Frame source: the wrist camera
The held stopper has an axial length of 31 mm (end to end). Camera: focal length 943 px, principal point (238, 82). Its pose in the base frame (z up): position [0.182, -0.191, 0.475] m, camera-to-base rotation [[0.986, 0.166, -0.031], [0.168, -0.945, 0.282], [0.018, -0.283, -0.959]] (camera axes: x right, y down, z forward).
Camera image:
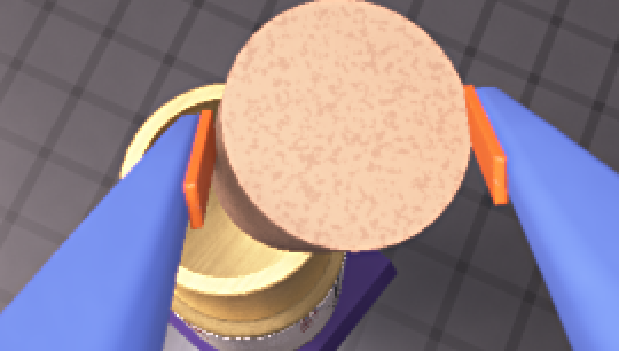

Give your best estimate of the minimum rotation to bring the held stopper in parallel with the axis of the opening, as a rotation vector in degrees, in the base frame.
[-4, -14, 1]
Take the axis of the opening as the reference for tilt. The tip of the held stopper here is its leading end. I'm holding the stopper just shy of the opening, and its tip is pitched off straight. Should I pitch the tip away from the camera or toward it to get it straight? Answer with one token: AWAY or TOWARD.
TOWARD
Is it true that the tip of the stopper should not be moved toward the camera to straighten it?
No
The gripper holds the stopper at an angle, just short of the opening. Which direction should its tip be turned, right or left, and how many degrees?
Right, 11.9 degrees
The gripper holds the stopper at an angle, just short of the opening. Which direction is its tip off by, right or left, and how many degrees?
Left, 11.9 degrees
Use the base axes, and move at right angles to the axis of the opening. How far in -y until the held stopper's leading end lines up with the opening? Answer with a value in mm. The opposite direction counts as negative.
2.6
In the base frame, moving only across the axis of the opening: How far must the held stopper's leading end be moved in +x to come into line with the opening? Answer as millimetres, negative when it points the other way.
-12.4
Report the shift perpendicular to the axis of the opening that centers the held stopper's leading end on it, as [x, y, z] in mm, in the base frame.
[-12.4, -2.6, -1.2]
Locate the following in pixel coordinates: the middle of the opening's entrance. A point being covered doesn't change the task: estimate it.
(226, 184)
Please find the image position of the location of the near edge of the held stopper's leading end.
(314, 251)
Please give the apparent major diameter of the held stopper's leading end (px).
180
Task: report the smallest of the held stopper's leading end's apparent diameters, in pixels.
171
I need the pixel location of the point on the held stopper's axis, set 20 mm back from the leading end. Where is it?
(327, 137)
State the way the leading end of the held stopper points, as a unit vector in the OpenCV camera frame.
[-0.15, 0.25, 0.95]
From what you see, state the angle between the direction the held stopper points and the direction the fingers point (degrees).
38.3
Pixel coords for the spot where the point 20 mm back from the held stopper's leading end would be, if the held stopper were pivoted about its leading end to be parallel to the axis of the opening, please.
(294, 122)
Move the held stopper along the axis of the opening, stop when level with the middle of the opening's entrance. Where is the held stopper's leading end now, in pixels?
(299, 181)
